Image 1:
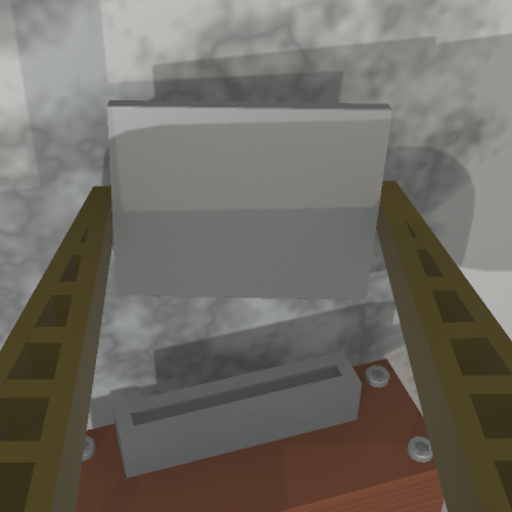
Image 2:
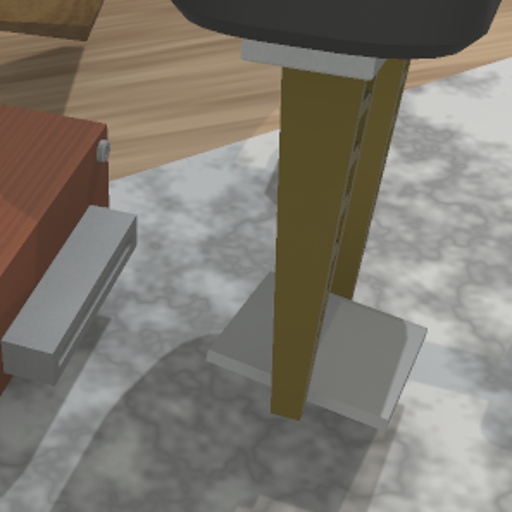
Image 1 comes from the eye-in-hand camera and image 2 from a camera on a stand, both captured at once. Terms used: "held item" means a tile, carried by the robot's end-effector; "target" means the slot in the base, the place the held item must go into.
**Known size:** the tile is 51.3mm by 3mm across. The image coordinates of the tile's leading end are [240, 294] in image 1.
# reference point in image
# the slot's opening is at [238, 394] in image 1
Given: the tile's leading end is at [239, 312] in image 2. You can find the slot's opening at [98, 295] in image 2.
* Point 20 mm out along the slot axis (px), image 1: [237, 335]
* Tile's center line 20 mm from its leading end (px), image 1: [244, 210]
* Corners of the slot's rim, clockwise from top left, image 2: [132, 232], [132, 242], [59, 366], [59, 355]
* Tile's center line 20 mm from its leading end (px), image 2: [317, 341]
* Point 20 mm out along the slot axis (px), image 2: [171, 313]
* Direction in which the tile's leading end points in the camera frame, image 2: [-0.88, -0.32, 0.35]
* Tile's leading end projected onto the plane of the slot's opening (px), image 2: [98, 279]
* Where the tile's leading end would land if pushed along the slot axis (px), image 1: [240, 410]
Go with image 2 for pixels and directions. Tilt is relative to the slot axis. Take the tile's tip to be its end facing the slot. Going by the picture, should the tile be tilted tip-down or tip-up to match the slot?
tip-down
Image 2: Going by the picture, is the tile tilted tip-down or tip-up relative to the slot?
tip-up
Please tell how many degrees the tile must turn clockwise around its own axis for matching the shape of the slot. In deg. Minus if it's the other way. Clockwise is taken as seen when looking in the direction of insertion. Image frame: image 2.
-16
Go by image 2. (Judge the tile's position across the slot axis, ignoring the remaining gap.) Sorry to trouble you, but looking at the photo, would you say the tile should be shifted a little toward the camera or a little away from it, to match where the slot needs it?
away
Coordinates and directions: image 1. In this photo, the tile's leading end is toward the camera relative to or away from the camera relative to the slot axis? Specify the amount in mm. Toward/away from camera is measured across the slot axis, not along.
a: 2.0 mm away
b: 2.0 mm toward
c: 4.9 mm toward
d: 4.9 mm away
c
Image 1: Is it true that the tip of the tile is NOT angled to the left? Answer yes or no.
no
